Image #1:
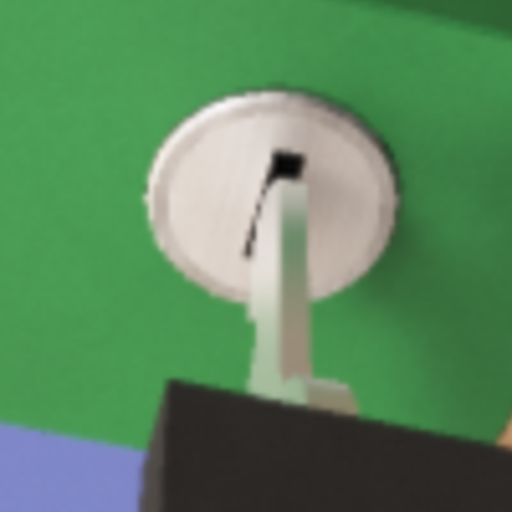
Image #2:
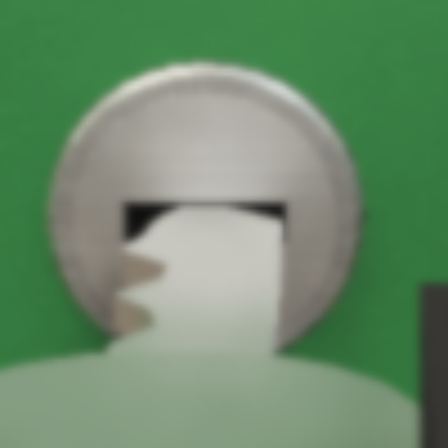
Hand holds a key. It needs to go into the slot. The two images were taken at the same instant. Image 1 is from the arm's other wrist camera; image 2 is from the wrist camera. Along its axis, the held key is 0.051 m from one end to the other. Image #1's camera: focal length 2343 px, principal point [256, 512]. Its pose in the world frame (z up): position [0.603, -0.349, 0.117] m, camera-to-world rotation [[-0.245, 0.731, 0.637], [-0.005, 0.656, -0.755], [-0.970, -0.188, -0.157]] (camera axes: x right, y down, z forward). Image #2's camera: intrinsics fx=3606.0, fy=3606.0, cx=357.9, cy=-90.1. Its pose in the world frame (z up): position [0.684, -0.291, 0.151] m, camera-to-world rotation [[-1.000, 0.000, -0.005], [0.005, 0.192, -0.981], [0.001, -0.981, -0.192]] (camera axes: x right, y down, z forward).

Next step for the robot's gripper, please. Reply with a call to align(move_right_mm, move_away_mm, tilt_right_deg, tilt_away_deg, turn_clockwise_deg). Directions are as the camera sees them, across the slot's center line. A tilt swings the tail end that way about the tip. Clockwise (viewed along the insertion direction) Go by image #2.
align(0.0, -0.1, 0, 0, 0)
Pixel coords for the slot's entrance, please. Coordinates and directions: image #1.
[274, 206]
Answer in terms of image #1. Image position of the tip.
[275, 208]
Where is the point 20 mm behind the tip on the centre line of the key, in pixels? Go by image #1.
[277, 386]
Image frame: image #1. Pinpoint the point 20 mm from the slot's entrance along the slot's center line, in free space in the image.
[274, 382]
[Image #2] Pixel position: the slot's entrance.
[204, 221]
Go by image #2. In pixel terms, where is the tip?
[204, 223]
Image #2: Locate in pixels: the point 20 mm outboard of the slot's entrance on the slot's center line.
[190, 330]
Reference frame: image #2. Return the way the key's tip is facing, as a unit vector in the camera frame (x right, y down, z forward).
[0.00, -0.20, 0.98]
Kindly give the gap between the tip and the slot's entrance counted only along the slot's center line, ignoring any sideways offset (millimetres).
0.2 mm
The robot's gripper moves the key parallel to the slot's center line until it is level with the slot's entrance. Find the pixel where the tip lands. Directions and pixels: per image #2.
[204, 222]
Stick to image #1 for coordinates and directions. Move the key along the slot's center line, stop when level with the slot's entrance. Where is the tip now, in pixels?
[275, 207]
